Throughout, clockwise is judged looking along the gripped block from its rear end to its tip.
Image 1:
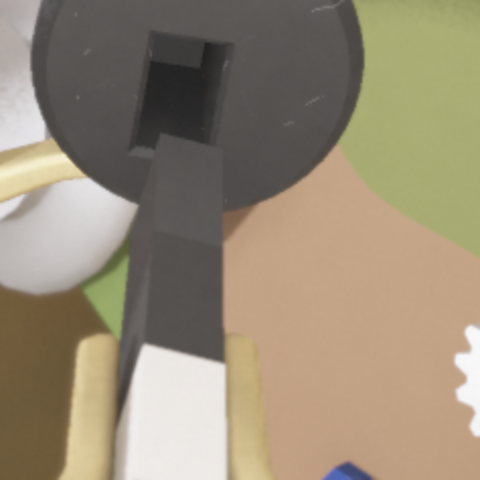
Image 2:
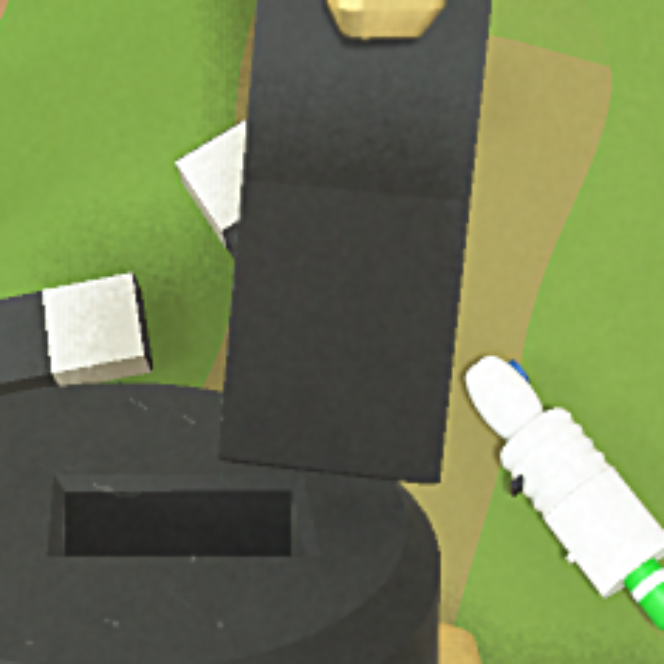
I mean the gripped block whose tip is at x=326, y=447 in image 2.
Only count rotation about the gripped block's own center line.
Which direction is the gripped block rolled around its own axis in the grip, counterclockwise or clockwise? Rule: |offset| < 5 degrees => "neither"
clockwise
